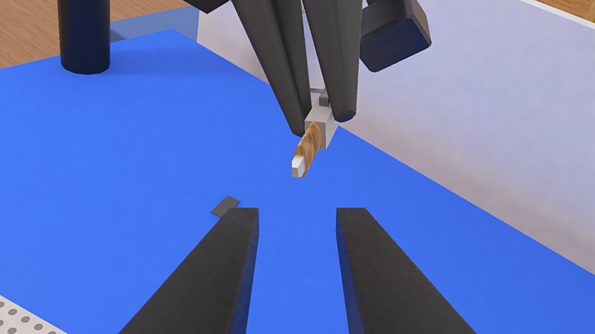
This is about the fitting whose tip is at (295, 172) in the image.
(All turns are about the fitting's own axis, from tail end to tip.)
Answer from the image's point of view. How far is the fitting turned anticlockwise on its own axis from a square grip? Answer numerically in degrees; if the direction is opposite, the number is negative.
-29

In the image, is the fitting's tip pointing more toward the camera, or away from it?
toward

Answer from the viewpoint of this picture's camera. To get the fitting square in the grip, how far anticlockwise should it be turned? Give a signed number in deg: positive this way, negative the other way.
29
